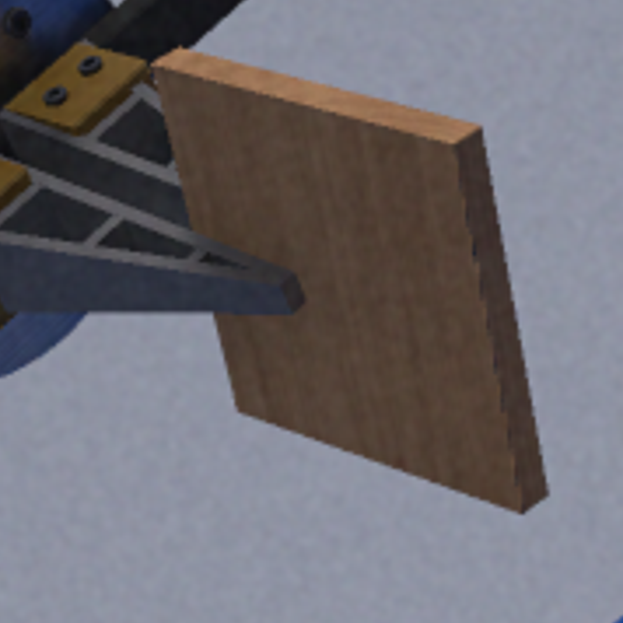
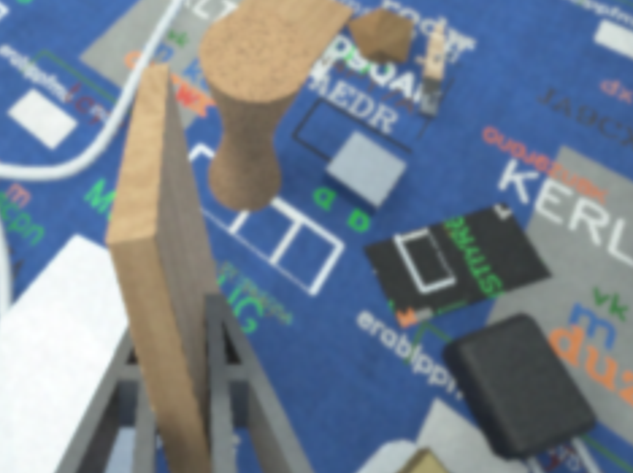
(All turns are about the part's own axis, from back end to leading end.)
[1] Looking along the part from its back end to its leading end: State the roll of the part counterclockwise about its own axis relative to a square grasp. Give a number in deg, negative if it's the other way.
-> 11.8

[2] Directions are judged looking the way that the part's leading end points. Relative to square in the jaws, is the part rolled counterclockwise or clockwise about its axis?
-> counterclockwise
